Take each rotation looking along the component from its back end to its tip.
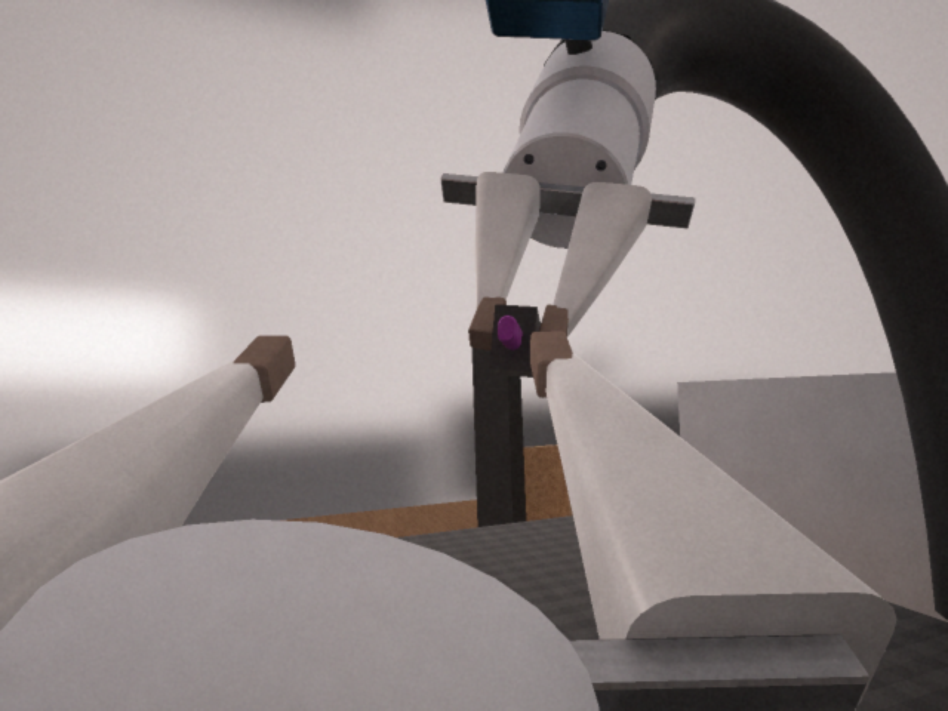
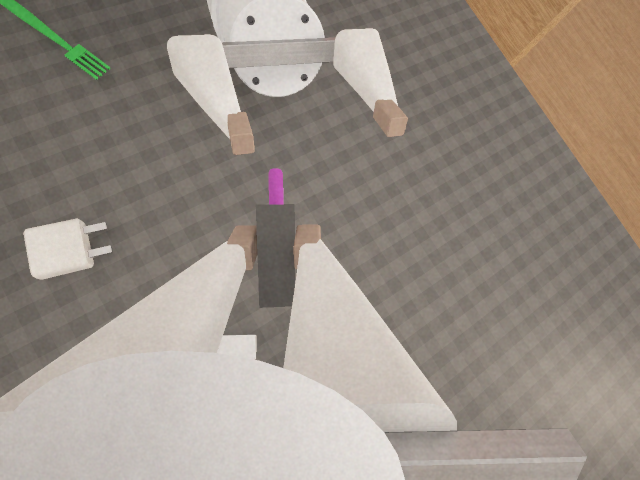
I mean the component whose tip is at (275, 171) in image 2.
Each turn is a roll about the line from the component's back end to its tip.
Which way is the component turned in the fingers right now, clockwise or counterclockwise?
clockwise
